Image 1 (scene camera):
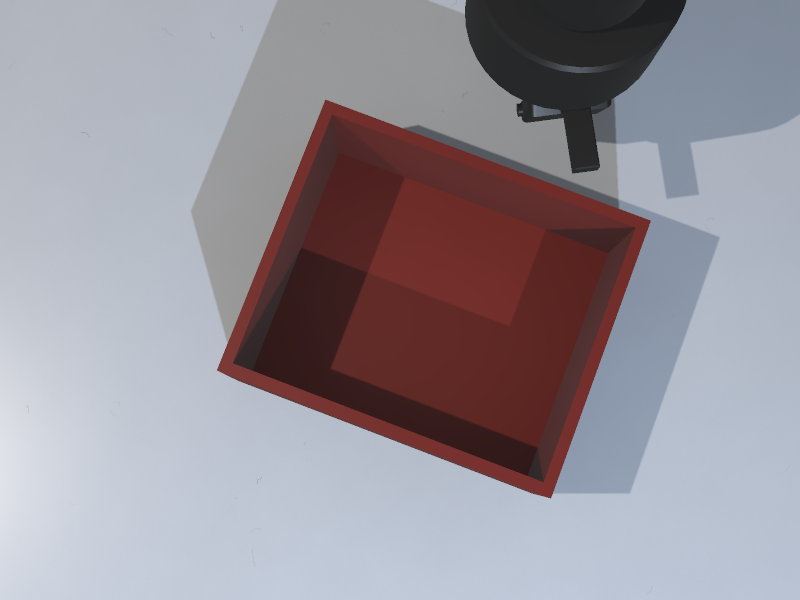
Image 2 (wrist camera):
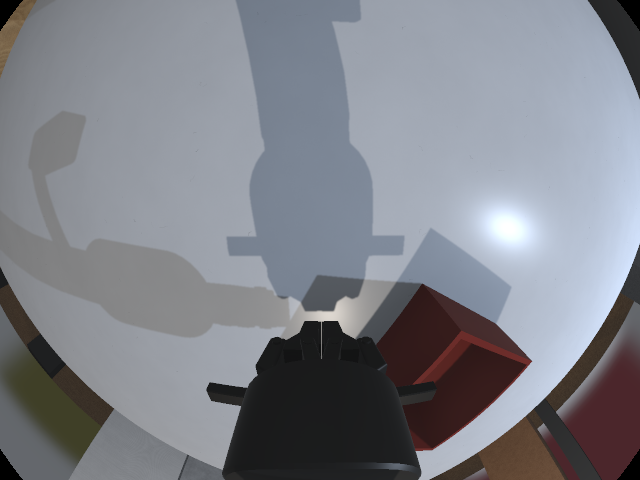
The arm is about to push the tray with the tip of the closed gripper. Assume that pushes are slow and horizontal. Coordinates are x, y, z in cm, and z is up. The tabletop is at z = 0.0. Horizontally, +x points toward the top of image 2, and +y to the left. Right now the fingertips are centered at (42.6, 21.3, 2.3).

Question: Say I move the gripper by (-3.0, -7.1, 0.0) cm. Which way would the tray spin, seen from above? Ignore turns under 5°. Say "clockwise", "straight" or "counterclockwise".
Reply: clockwise
